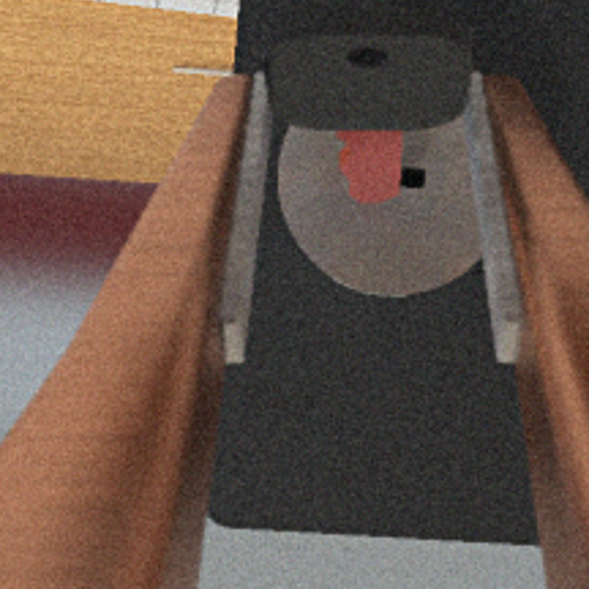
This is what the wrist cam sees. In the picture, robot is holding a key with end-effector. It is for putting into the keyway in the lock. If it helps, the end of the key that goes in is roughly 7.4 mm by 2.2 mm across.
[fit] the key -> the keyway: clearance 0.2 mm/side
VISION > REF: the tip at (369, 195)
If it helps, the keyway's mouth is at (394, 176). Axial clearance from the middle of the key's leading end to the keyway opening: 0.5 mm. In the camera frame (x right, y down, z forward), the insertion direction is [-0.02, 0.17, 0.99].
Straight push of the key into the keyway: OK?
Not yet. Swing the key's tail end 16° down in the image, pivoting on its tip. Roll it 3° clockwise, as seen from its tail end. Move the key 3 mm right and 2 mm up in the image. Then slide it straight in.

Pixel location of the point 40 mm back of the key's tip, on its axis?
(367, 37)

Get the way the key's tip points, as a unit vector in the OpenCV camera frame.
[0.00, 0.43, 0.90]

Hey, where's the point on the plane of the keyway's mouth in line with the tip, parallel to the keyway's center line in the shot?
(369, 195)
